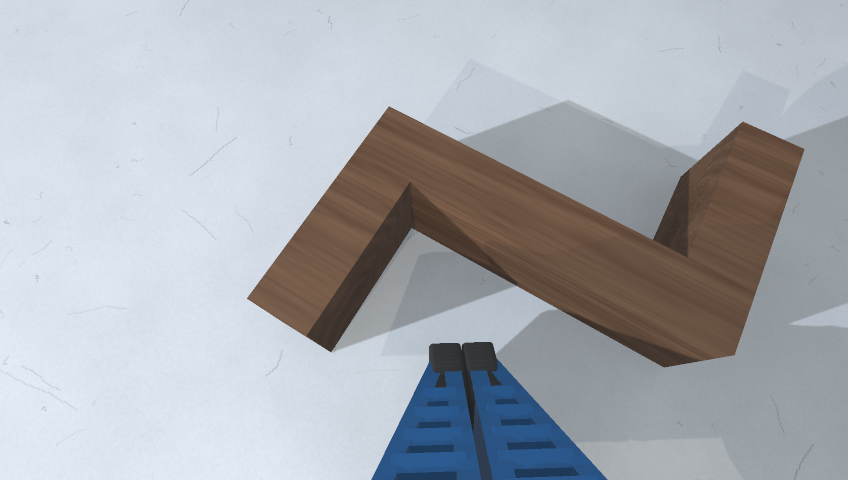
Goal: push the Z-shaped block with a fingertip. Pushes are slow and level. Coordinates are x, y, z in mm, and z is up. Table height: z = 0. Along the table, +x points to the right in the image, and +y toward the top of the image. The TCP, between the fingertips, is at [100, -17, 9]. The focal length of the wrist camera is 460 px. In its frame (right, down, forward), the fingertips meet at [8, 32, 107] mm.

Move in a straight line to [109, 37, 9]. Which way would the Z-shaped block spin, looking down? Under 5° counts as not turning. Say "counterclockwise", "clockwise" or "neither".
clockwise
